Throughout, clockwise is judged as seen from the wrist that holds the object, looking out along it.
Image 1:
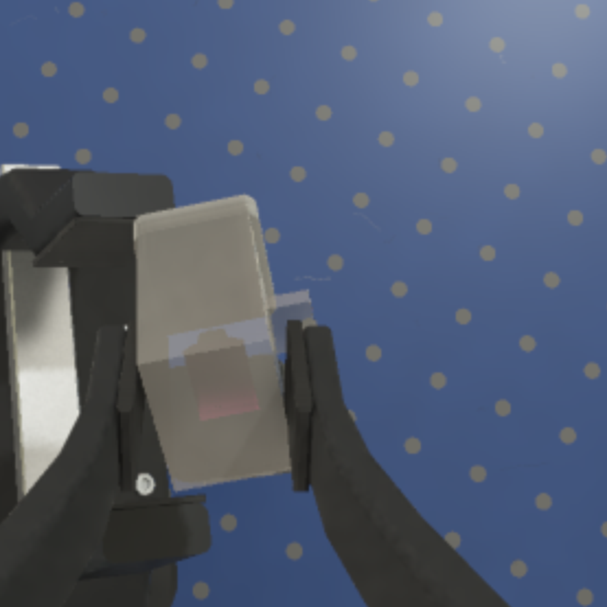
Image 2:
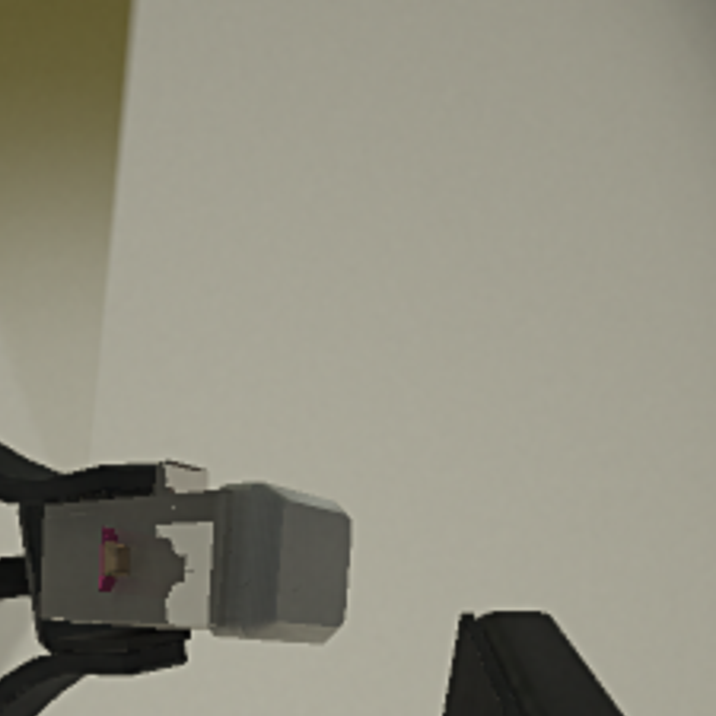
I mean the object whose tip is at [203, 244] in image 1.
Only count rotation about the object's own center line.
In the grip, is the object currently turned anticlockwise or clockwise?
Anticlockwise

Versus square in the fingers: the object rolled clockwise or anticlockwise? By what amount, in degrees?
11° anticlockwise

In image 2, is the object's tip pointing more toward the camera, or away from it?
Toward
